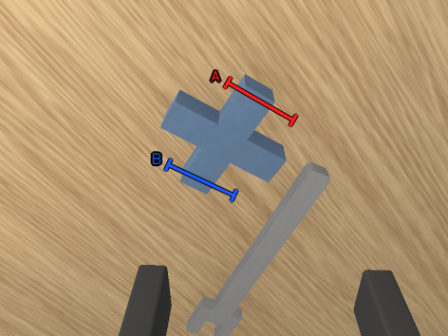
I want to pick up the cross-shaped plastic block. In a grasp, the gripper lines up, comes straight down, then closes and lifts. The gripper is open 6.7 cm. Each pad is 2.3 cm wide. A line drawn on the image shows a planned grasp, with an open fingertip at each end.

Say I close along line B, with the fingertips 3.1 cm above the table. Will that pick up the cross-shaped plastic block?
No.
